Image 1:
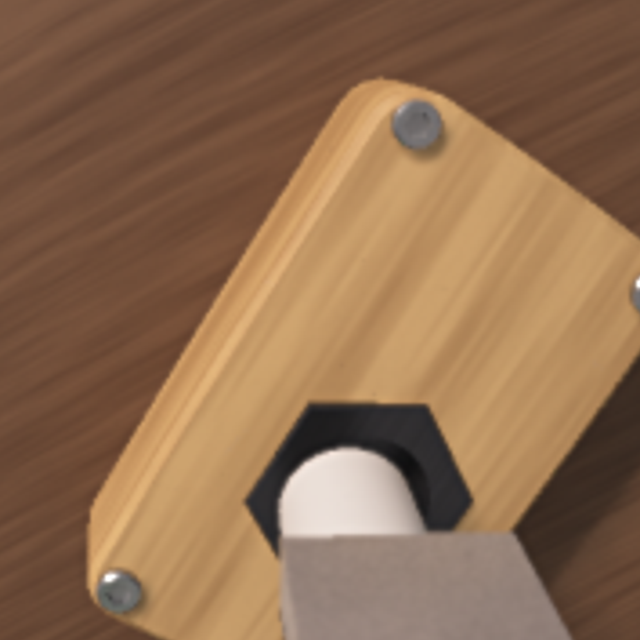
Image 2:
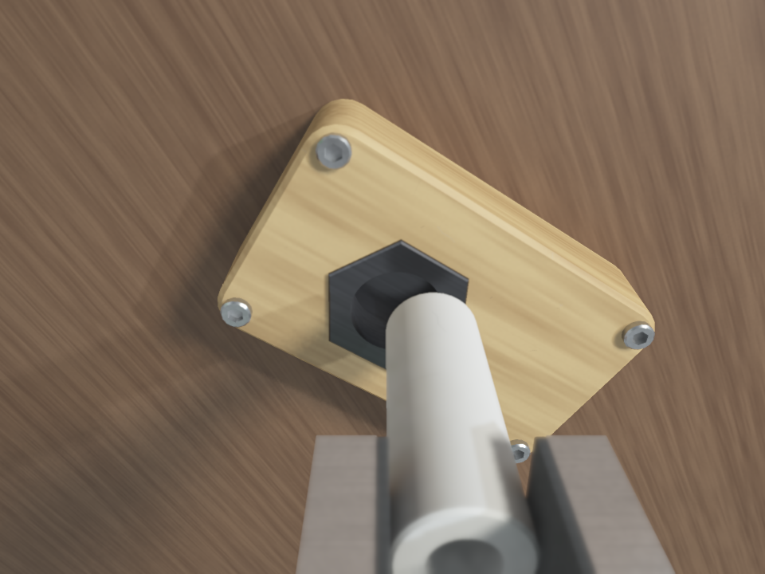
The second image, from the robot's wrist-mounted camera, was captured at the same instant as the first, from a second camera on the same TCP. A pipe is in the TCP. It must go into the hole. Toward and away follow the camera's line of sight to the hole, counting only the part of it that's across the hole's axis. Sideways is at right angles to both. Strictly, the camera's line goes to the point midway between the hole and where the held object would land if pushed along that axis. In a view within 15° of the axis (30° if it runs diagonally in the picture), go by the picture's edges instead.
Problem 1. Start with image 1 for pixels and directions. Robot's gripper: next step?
Swing the pipe's back end 3° to the right, pivoting on its tip. Move the pipe 2.6 mm to the right and 8.3 mm away from the viewer. Then slide it straight in.
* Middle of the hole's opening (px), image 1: (362, 503)
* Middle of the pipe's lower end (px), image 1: (345, 511)
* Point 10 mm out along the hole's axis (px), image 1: (376, 532)
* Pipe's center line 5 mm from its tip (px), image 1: (350, 527)
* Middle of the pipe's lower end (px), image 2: (431, 333)
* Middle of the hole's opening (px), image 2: (396, 312)
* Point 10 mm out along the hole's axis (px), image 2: (397, 338)
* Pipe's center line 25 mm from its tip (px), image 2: (443, 415)
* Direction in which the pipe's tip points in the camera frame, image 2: [0.00, -0.45, 0.89]
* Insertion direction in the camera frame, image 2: [0.01, -0.51, 0.86]
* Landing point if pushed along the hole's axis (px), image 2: (426, 290)
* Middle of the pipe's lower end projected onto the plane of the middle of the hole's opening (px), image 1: (324, 464)
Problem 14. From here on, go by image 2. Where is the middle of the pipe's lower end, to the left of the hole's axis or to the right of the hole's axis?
Right
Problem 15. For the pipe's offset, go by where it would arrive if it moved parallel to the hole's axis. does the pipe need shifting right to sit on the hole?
no
